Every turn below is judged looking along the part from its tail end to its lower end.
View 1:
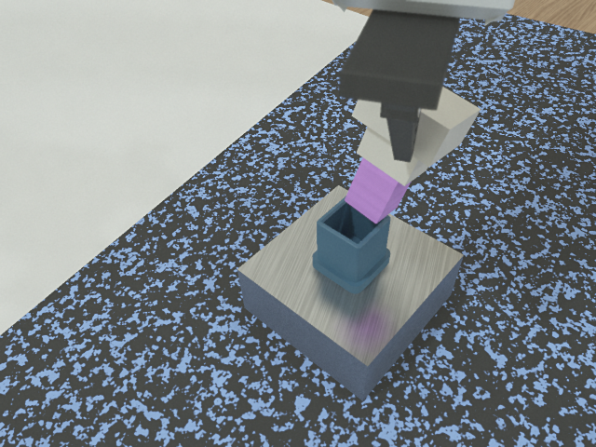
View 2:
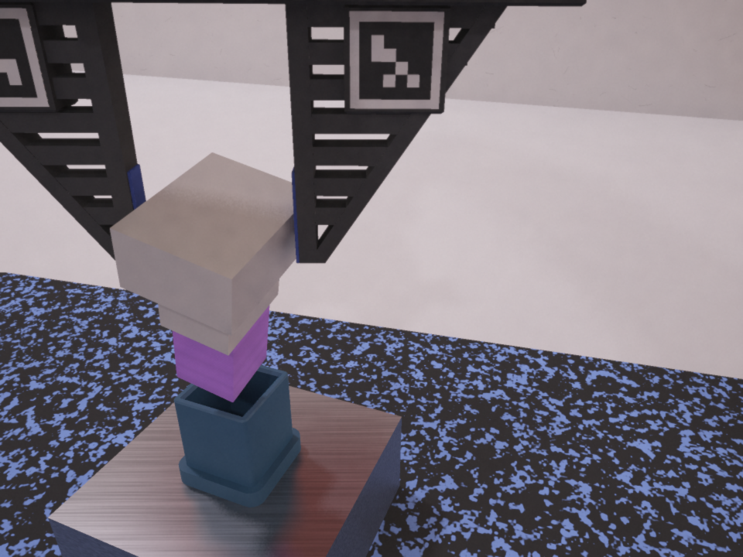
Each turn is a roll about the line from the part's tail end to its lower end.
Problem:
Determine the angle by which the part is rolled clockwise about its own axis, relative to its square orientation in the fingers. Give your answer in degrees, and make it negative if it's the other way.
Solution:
23
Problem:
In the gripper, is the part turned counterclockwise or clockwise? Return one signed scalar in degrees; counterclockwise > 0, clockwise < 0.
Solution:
-23
